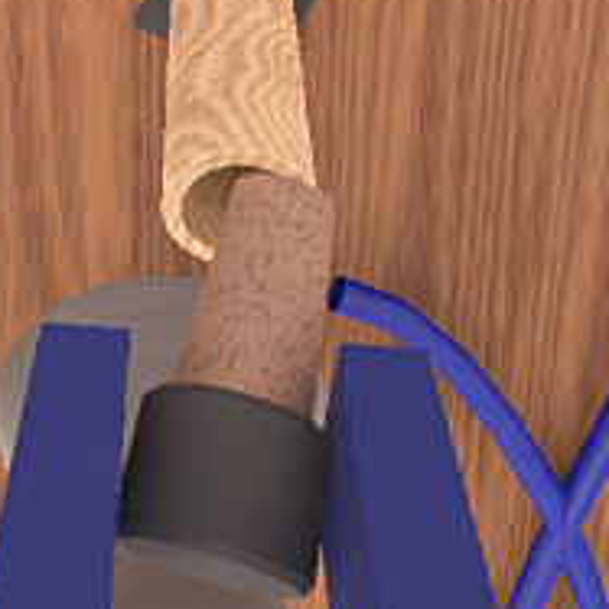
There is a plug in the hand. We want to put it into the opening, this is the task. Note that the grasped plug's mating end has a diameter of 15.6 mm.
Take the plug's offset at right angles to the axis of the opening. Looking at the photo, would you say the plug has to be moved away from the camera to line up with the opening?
Yes

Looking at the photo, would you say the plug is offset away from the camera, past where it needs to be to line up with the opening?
No

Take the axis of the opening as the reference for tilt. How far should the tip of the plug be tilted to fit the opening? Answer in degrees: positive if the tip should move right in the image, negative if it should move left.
-15°

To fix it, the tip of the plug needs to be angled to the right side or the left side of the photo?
It needs to be angled to the left side.

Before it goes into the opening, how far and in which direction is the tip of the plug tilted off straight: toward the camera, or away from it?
23° toward the camera

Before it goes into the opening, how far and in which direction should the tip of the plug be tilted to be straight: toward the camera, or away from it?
23° away from the camera

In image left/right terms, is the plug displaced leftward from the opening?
No

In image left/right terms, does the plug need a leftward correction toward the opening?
Yes

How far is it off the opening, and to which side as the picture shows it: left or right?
5.8 mm to the right
